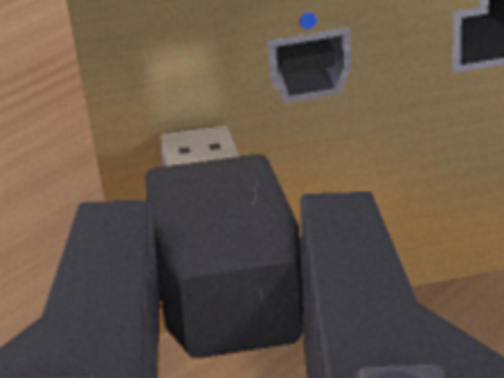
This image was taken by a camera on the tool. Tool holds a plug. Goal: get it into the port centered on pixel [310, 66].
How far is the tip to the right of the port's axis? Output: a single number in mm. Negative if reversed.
-16.4

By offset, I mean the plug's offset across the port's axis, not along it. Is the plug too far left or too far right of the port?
left

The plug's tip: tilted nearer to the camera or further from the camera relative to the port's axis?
further

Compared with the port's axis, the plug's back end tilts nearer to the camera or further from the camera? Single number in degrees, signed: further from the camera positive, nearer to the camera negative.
-14

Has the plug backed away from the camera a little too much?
Yes

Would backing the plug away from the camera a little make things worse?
Yes

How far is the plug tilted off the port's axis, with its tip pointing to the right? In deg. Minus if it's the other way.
-3

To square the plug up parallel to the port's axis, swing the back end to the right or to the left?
left

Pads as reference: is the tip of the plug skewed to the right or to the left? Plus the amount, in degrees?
left, 8°
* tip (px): (196, 157)
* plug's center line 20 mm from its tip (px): (220, 238)
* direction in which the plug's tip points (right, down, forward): [-0.14, -0.22, 0.96]
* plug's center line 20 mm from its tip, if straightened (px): (222, 278)
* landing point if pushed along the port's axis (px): (193, 147)
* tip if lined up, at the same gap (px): (314, 76)
